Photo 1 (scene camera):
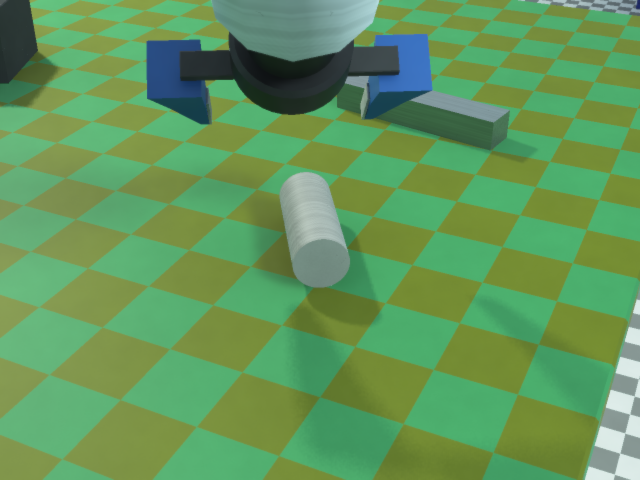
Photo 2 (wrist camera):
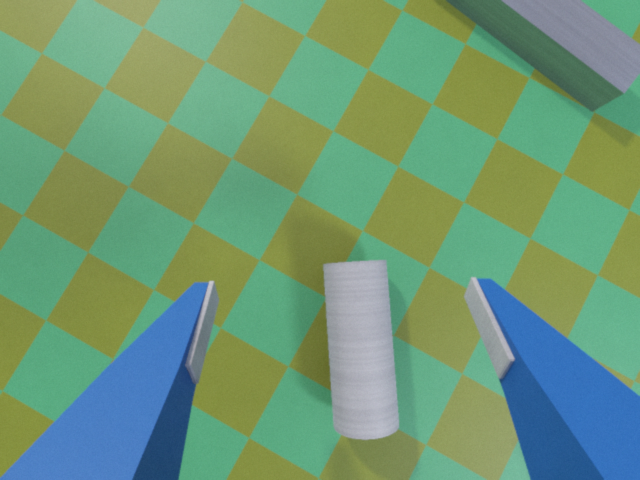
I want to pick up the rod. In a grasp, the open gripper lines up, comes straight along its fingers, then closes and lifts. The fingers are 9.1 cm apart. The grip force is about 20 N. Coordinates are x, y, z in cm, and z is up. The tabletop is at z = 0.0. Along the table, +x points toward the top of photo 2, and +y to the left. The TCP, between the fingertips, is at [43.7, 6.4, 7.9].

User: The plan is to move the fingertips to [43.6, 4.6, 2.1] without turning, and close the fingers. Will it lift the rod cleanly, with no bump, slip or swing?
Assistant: Yes

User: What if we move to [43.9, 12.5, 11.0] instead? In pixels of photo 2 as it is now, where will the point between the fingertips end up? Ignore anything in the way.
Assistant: [131, 283]

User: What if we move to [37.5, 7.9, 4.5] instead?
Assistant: [302, 426]

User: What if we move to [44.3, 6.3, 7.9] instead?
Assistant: [344, 271]

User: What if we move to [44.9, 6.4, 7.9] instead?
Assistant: [342, 255]
